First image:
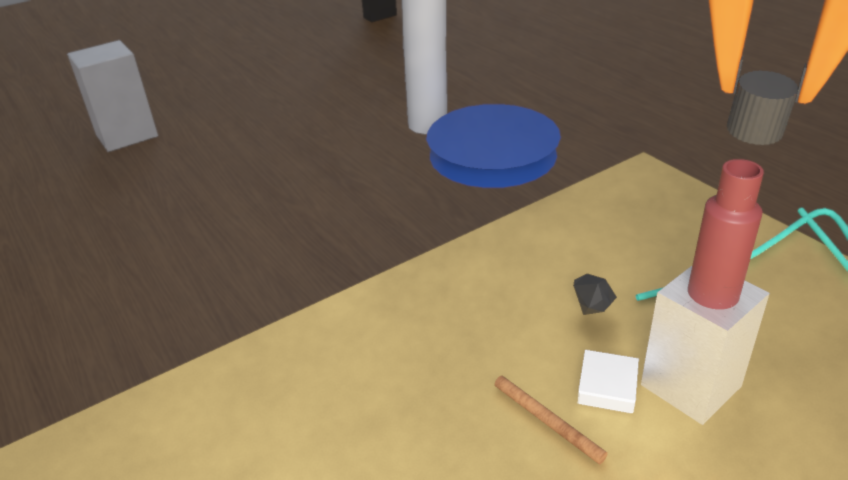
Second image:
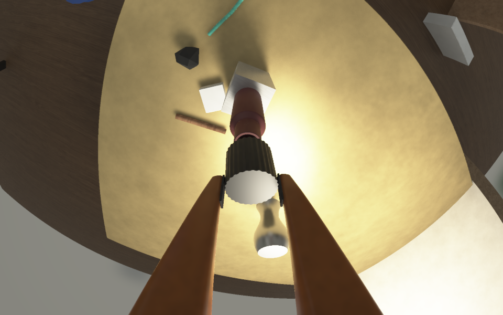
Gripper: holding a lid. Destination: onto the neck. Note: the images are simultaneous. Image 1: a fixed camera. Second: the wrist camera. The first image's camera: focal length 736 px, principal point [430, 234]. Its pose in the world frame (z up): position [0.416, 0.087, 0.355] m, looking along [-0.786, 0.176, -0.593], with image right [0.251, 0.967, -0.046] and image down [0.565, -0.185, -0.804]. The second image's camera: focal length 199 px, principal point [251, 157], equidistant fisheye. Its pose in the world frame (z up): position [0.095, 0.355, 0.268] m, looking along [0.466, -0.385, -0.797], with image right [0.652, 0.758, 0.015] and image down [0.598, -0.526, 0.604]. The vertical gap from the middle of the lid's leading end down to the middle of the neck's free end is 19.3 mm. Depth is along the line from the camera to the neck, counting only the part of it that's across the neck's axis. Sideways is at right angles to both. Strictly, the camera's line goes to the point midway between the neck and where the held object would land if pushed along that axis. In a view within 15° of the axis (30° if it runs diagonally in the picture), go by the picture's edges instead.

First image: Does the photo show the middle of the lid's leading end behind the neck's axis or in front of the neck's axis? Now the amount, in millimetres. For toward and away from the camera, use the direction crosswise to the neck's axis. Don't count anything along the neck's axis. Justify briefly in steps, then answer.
The first image: leading end at [754, 129], neck at [743, 168]
The second image: leading end at [248, 155], neck at [247, 144]
Let g be the gap along the axis, d the offset away from the first image's camera, and s the offset to the right in the first image
s ≈ 0.9 mm
In the first image it looks 19.4 mm out along the axis: 0.87 g + 0.5 d = 19.4
In the second image it looks 6.3 mm out along the axis: 0.55 g - 0.83 d - 0.02 s = 6.3
Solving: g = 19.3 mm, d = 5.2 mm
=> 5.2 mm behind
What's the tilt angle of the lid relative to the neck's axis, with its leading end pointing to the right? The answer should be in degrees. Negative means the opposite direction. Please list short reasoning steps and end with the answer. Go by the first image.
Leading end at [754, 129]
20 mm back along its center line: [765, 93]
If it were straight, that would be at [763, 91]
The difference has a component of 2.3 px to the right
At about 2.31 px/mm, that's 2.3 / 2.31 = 1.0 mm
Its tail end leans asin(1.0 / 20) = 3° that way, so its leading end points to the left
=> -3
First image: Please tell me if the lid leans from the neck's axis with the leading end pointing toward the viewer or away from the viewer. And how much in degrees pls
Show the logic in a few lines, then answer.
If it were straight, the lid would be seen about 63° from end-on
It's seen about 59° from end-on
Its tail end leans 63 - 59 = 4° toward the viewer, so its leading end points away from the viewer
=> 4° away
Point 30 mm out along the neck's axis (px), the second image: [247, 174]
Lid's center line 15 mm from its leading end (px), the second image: [250, 174]
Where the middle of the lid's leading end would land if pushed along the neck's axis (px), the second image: [248, 137]
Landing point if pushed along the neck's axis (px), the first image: [746, 163]
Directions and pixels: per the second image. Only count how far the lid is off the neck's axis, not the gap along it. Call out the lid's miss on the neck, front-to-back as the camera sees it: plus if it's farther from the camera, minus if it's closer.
-5.3 mm
